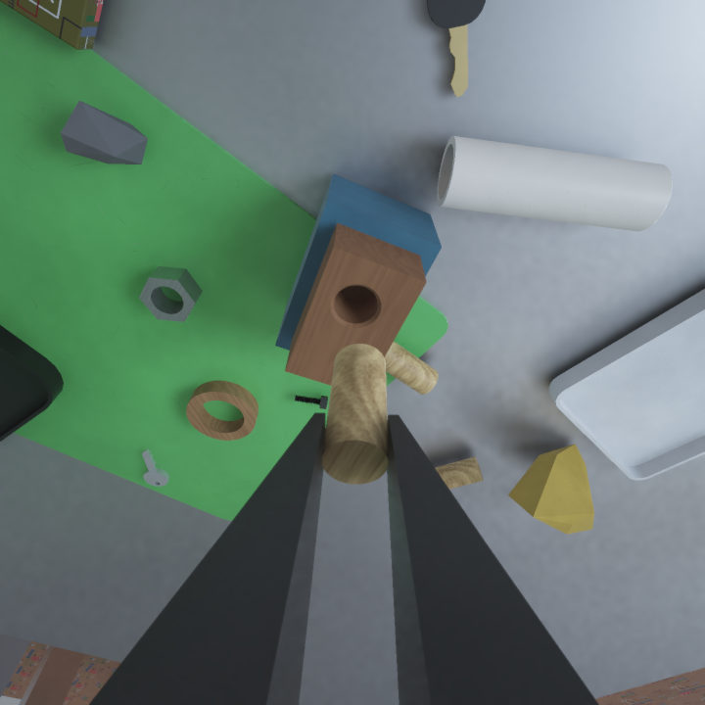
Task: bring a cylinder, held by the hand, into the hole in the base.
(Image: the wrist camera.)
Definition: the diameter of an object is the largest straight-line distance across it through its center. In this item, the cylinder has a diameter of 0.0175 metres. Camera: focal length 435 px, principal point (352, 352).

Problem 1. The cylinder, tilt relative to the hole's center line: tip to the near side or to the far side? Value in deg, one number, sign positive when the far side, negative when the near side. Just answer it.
1.1
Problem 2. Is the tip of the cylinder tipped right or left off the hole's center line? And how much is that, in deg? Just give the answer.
right, 1.3°
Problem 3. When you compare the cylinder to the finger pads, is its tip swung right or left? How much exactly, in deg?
right, 1.1°
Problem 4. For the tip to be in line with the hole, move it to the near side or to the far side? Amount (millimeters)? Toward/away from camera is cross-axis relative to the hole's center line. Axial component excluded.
near side, 2.9 mm
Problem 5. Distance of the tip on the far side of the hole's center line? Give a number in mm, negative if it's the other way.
2.9
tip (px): (360, 364)
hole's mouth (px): (355, 306)
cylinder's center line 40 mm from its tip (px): (355, 455)
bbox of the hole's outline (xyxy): [333, 286, 378, 325]
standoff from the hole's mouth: 33.4 mm
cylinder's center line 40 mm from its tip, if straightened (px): (358, 457)
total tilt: 1.7°
